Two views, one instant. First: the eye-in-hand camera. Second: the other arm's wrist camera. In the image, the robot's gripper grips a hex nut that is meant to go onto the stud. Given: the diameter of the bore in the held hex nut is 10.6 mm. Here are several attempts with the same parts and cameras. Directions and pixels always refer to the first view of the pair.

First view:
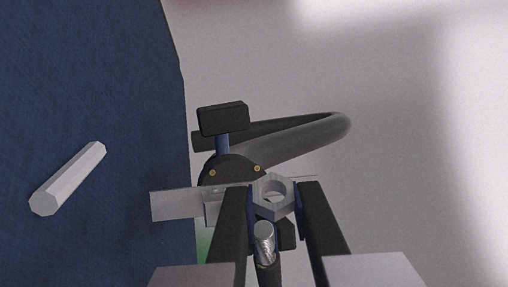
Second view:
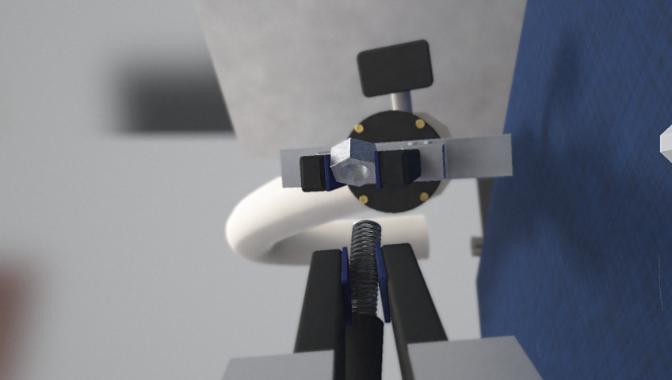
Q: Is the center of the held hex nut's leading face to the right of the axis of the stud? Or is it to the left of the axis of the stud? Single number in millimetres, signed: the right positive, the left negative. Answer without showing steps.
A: +5.5
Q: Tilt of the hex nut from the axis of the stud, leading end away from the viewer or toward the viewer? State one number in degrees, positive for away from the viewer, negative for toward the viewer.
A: -2
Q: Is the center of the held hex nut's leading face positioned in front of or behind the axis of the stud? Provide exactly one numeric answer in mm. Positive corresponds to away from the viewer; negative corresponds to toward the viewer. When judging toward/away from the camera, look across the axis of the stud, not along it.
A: +1.0
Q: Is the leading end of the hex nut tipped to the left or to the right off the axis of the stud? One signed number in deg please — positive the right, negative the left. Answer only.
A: -2

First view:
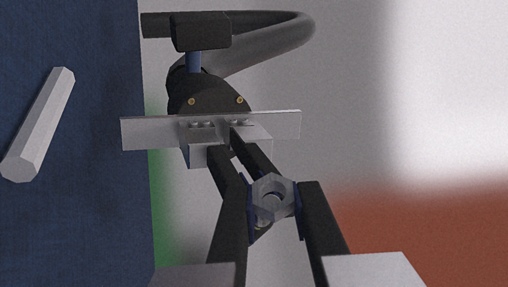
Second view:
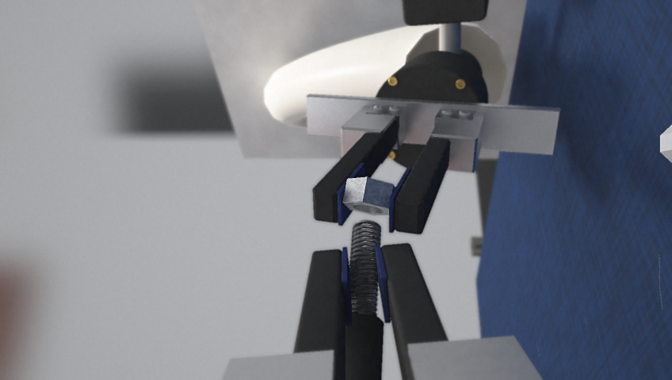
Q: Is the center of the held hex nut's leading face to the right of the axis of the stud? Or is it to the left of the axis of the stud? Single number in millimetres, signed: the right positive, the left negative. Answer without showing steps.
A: 0.0
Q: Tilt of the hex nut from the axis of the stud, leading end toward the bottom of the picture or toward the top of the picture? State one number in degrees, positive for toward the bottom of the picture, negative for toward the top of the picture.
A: +18
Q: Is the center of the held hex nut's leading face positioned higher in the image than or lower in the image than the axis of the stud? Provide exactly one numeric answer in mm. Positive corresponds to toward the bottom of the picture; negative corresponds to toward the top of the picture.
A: +0.2
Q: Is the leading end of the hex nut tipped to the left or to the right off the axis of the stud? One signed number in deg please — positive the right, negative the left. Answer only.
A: +11
